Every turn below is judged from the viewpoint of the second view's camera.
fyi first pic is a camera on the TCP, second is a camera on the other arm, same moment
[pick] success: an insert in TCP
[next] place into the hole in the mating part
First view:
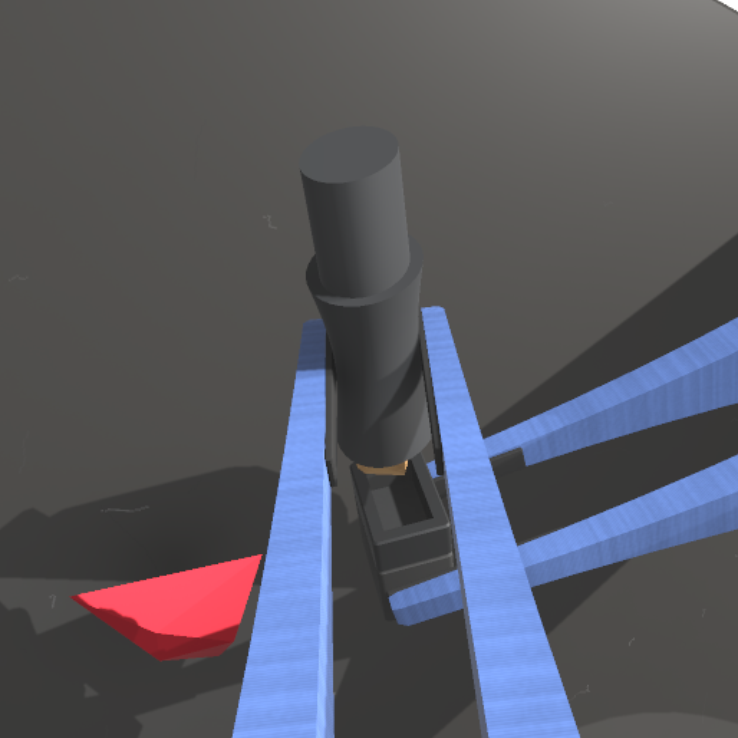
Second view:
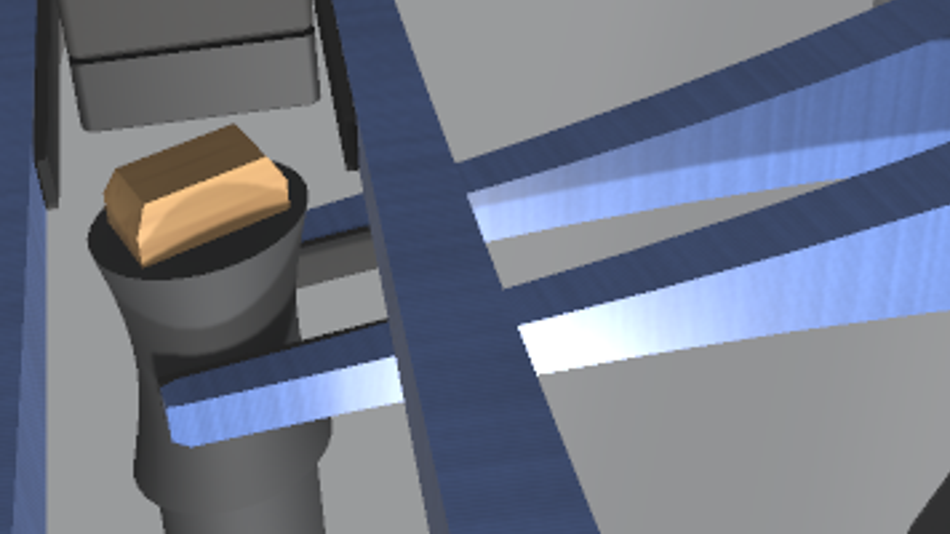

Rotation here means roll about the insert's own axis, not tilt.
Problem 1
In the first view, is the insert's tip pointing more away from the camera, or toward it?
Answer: away
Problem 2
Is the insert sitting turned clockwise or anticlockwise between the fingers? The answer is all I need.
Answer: anticlockwise
